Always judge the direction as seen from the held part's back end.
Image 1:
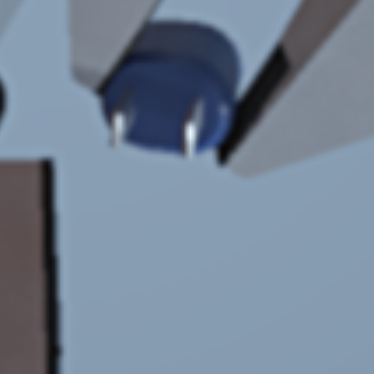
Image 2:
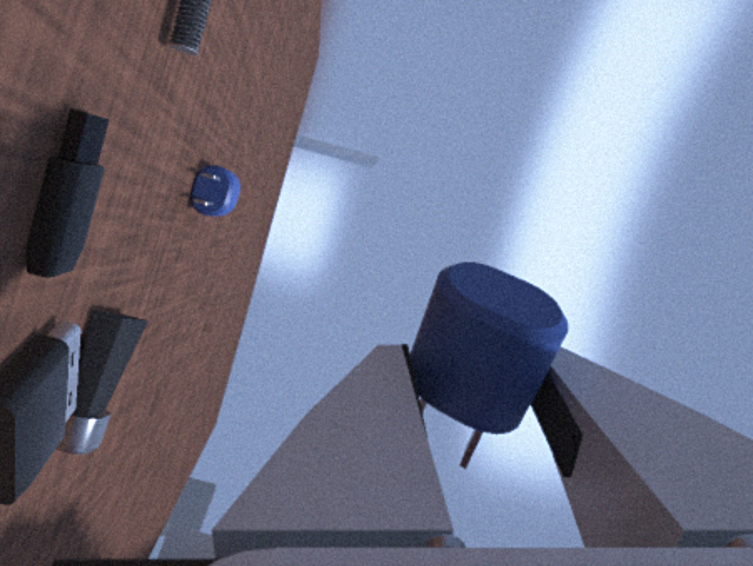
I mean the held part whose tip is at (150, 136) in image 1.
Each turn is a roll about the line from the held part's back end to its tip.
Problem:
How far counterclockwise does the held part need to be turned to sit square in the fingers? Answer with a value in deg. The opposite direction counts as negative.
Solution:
29
